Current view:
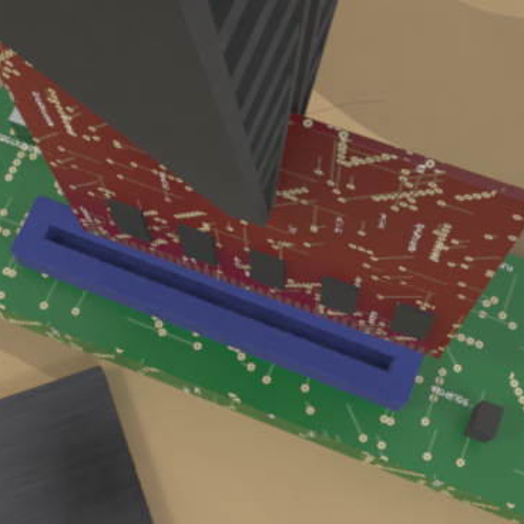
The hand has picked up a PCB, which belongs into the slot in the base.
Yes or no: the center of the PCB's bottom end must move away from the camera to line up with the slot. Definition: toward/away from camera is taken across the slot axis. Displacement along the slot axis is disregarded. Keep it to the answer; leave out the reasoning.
Yes
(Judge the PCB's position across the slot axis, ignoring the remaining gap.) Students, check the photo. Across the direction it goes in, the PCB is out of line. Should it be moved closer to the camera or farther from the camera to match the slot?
Farther
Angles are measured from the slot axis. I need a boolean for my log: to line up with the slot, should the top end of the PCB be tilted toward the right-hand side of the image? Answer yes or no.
yes
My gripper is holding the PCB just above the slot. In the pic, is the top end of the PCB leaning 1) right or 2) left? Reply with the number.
2
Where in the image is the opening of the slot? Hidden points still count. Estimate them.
[216, 296]
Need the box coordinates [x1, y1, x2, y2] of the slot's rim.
[43, 224, 394, 371]
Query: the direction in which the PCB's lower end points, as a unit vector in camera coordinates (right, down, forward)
[0.04, 0.27, 0.96]
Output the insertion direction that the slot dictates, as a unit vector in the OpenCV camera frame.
[-0.02, 0.27, 0.96]
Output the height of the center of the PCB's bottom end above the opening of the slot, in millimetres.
8.1 mm
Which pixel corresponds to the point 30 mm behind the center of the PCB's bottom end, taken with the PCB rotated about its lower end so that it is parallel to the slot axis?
[262, 228]
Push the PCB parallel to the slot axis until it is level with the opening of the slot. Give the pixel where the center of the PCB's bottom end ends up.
[256, 303]
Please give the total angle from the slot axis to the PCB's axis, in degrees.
3°
